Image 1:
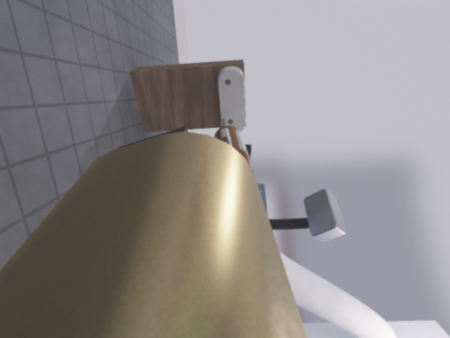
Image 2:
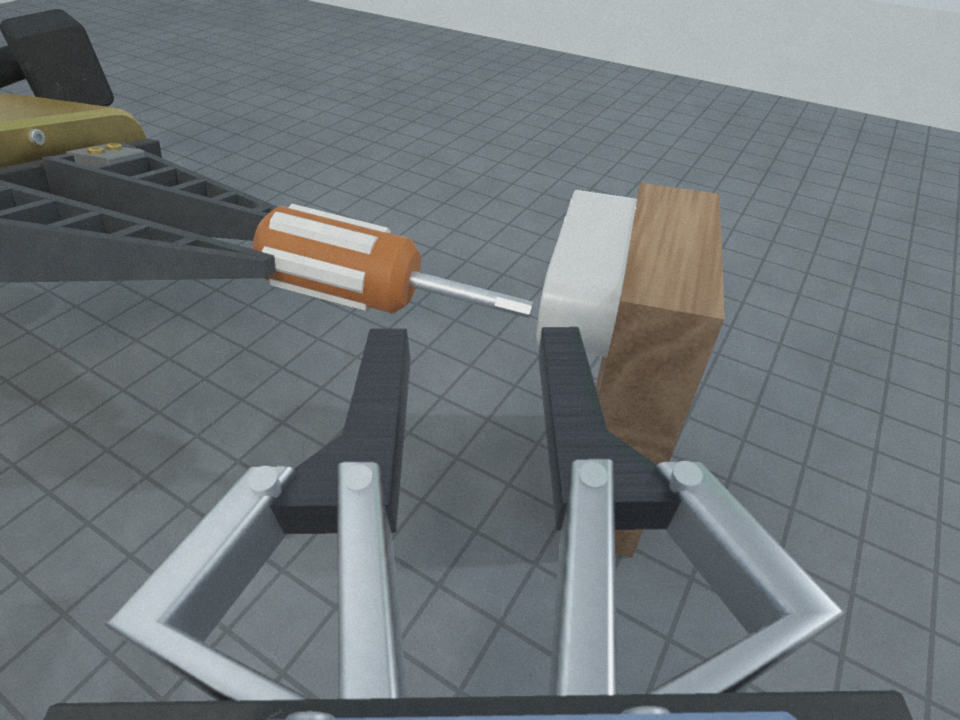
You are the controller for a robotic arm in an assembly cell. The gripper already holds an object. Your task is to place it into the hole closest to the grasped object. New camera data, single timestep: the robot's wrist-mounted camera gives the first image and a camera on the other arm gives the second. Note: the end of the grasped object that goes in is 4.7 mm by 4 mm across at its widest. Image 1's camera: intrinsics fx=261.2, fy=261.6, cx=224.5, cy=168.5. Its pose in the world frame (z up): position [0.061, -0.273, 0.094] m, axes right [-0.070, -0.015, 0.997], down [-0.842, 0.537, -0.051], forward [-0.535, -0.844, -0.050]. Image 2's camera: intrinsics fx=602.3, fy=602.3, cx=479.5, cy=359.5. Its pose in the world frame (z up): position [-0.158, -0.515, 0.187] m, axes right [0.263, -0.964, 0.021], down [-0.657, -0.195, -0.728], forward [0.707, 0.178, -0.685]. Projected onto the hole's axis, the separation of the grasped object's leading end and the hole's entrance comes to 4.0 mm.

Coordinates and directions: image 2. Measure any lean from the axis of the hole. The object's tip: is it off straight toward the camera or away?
Away, by 4°.
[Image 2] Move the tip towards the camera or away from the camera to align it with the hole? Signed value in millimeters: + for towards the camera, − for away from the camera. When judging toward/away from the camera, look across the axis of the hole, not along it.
6
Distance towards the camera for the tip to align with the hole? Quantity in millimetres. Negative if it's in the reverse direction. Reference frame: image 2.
6
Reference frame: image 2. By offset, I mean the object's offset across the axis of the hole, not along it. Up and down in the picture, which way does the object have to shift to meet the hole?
Up
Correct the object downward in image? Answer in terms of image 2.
No
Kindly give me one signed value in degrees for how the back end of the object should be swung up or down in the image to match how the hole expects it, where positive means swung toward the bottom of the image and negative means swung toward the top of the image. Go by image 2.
+4°
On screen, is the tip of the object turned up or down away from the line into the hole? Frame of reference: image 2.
down
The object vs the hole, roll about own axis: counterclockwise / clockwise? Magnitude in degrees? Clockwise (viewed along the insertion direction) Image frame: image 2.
Unclear from this view: probably between 1° clockwise and 27° counterclockwise. A closer look or another angle would help.
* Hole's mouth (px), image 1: [230, 121]
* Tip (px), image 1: [224, 120]
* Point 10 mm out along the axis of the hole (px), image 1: [230, 126]
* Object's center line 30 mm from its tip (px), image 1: [226, 134]
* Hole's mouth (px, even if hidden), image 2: [545, 304]
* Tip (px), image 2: [531, 310]
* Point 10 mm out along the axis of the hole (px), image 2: [508, 298]
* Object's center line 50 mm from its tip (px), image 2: [361, 265]
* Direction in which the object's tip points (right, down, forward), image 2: [0.96, 0.26, -0.11]
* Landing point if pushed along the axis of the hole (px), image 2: [546, 312]
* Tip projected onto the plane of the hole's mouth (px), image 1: [224, 118]
